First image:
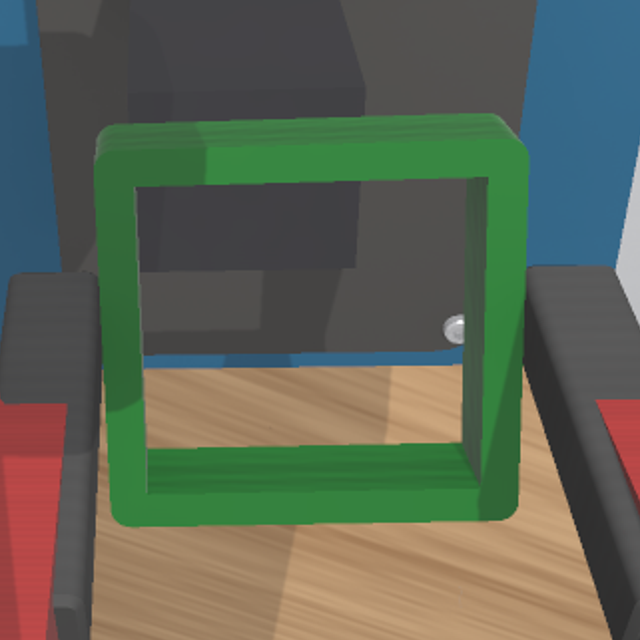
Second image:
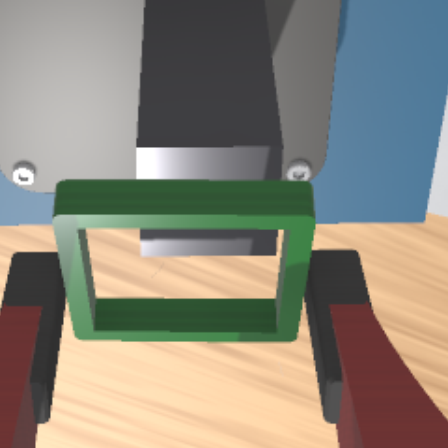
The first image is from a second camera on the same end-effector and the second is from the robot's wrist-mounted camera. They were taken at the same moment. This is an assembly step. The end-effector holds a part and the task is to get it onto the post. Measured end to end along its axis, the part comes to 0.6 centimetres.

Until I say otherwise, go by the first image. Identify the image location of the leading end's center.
(301, 303)
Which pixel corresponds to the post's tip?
(245, 184)
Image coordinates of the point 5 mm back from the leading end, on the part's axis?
(310, 336)
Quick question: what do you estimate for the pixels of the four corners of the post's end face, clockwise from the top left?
(127, 93), (366, 87), (355, 268), (137, 272)
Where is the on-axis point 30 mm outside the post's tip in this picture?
(278, 460)
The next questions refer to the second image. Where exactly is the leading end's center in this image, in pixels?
(184, 249)
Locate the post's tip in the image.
(209, 203)
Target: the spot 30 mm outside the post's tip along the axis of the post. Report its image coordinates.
(213, 350)
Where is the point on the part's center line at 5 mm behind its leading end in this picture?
(184, 279)
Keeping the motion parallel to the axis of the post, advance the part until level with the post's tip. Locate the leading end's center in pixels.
(184, 192)
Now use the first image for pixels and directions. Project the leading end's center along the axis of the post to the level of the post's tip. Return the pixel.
(285, 202)
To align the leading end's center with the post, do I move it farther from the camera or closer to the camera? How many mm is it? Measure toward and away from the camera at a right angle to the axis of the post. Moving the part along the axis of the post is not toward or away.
Closer, 2.7 mm
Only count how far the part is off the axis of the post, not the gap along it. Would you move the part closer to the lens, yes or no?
Yes
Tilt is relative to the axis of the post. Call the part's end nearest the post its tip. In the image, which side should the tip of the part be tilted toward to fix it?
Right
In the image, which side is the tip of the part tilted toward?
Left
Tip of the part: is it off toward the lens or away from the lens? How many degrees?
Away from the lens, 15°
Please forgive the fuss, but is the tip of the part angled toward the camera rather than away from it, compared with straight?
No
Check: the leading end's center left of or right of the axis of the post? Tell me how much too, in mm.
Right, 3.4 mm
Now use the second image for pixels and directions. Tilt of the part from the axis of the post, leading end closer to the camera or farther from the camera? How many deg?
Closer, 15 deg
